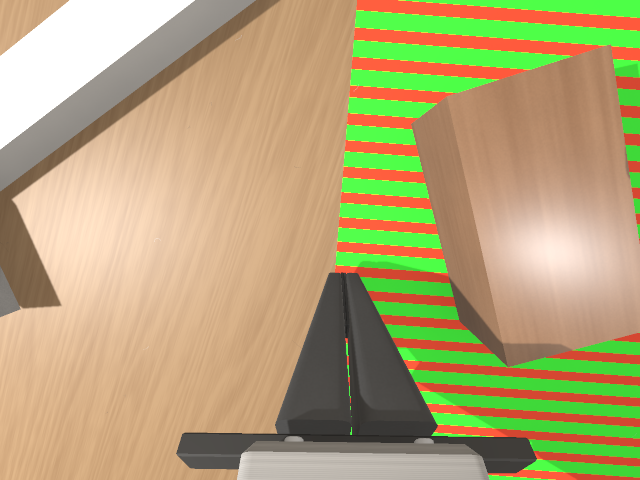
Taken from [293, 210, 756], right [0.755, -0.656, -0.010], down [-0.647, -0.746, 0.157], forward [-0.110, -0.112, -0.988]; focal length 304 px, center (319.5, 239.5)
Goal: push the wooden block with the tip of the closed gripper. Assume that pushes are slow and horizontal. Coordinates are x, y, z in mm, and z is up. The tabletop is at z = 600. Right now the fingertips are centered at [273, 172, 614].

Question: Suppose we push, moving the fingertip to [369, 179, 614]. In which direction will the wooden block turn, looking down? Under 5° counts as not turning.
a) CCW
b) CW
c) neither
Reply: b
